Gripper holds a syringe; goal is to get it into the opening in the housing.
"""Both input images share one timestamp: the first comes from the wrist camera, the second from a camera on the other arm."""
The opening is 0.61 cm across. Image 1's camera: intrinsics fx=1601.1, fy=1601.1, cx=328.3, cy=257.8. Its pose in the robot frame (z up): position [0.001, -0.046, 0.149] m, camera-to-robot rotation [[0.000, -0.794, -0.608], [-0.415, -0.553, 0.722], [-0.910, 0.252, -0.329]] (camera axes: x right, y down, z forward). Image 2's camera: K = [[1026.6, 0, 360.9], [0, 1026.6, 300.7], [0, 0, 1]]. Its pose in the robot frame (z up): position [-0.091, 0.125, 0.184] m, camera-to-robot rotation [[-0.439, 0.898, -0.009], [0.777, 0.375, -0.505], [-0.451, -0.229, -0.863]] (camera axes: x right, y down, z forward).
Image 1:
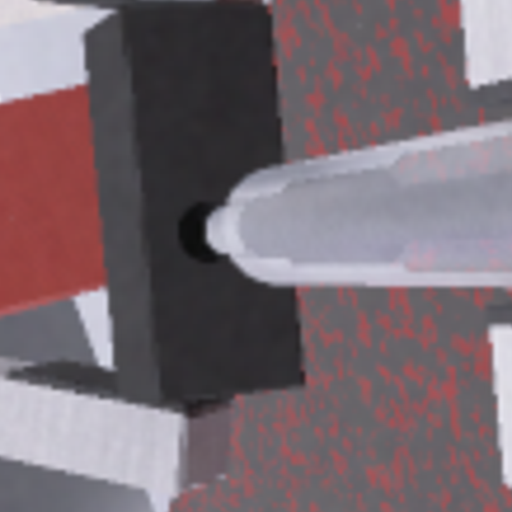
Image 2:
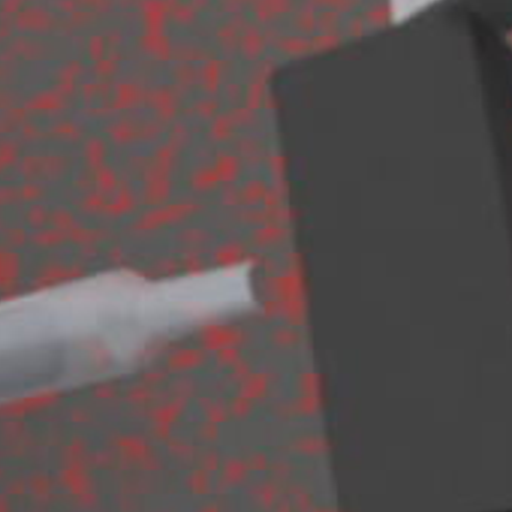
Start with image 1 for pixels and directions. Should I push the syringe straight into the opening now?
Yes. It's lined up and straight, so push it straight in.

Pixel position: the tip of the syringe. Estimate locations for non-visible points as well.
(229, 230)

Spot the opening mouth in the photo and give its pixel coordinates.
(207, 232)

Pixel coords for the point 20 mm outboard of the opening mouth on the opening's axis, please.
(269, 226)

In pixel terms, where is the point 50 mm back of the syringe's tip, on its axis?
(445, 210)

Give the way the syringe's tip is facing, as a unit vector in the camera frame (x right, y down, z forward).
[-0.34, 0.01, 0.94]

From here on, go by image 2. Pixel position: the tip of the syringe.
(261, 285)

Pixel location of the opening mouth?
(332, 266)

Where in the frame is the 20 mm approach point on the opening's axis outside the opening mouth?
(152, 314)

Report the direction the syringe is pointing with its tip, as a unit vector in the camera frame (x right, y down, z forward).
[0.89, -0.22, -0.41]

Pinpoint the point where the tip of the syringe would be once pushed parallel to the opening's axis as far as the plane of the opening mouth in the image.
(332, 266)

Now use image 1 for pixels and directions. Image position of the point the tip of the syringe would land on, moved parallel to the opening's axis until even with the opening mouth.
(207, 232)

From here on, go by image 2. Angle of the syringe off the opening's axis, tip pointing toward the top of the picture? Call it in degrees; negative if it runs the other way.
0
